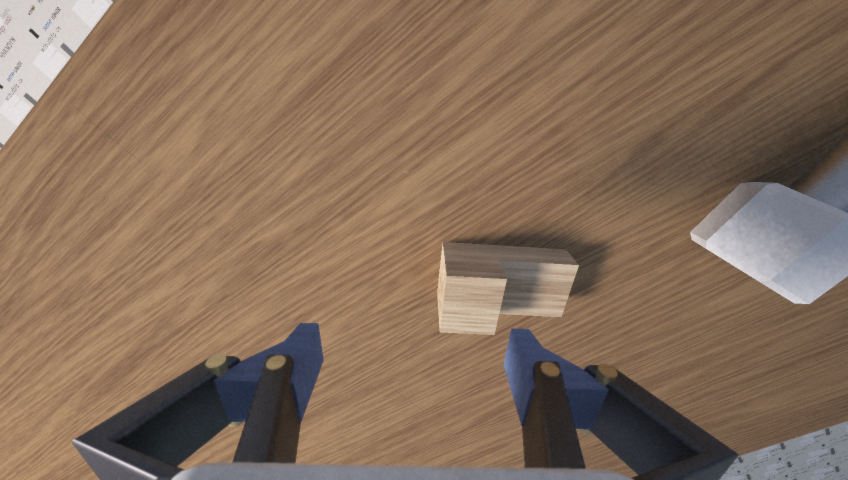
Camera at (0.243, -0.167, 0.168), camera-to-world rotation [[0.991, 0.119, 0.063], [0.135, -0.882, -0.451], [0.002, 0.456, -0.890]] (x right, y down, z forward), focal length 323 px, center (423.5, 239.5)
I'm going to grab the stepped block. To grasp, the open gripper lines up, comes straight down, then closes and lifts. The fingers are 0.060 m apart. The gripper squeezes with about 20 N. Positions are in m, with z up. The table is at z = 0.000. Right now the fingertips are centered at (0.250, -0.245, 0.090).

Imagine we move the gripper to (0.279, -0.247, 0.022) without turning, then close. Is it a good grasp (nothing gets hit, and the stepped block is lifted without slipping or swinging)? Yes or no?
Yes

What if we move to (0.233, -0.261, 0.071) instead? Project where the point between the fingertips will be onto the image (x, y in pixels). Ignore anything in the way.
(367, 335)

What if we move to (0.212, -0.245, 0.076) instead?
(309, 304)
